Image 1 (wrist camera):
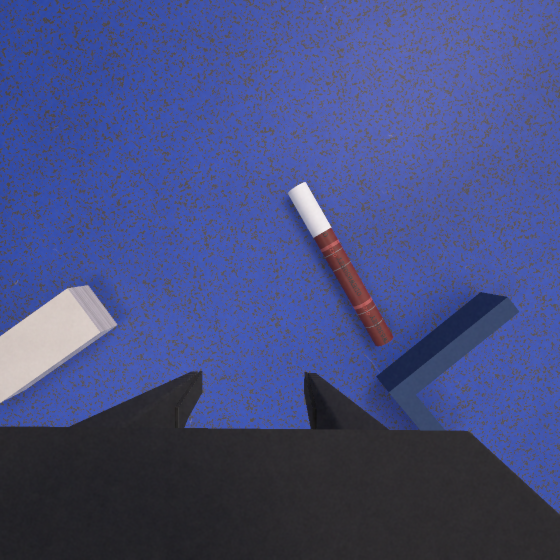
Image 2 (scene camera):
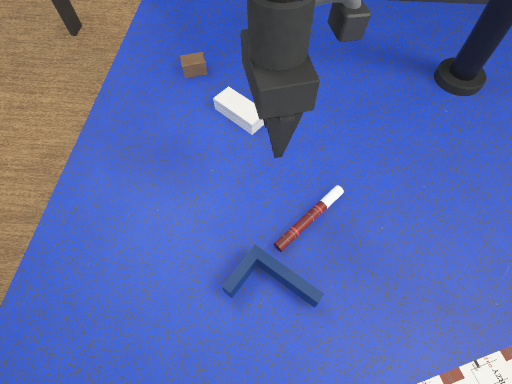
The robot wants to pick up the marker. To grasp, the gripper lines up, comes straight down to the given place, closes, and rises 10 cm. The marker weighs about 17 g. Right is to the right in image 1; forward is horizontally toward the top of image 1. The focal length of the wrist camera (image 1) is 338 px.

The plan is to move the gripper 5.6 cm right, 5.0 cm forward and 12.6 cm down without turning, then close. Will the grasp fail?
No
